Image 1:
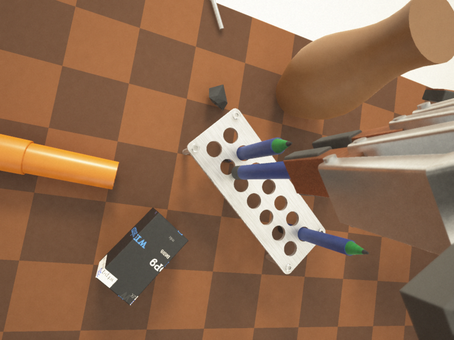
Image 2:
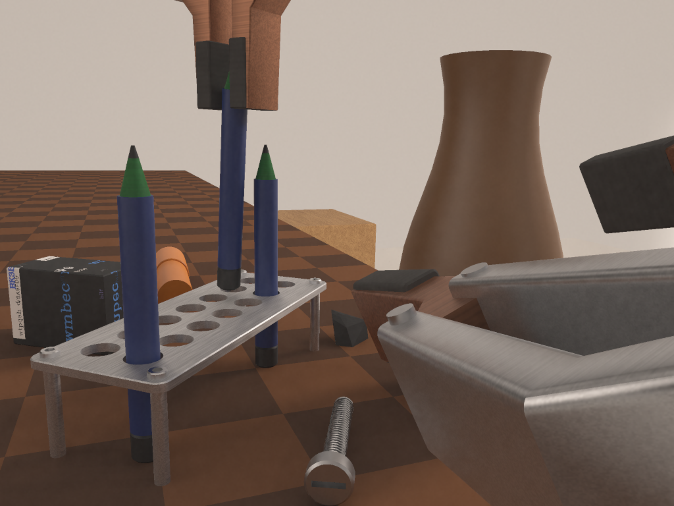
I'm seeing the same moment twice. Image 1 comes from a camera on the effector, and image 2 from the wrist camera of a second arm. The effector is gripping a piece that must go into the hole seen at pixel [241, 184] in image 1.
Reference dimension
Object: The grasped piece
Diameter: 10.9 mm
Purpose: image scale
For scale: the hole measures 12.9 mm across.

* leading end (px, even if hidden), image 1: (236, 172)
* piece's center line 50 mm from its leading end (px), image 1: (275, 170)
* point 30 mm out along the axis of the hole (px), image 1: (257, 184)
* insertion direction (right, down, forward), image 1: [-0.35, 0.04, 0.93]
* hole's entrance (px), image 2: (213, 297)
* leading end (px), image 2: (228, 286)
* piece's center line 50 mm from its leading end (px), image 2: (232, 182)
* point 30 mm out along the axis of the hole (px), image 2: (212, 233)
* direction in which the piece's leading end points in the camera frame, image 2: [-0.09, 0.95, 0.30]
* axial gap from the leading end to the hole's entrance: 3 mm
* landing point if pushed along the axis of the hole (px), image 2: (228, 293)
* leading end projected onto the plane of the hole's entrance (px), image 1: (235, 172)

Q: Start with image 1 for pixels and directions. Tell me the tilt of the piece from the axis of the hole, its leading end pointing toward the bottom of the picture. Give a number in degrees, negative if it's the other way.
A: 0

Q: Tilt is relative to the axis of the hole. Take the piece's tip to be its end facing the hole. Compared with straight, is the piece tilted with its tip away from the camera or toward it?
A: It's tilted with its tip toward the camera.

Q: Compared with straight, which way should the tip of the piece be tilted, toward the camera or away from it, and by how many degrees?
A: Away from the camera, 7°

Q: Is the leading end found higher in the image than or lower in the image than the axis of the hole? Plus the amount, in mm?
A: higher, 9 mm

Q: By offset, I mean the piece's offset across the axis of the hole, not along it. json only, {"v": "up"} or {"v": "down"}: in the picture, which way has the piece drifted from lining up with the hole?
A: {"v": "up"}

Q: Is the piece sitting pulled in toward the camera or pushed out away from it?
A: Pulled in toward the camera, 5 mm.

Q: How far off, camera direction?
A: 5 mm too close to the camera.
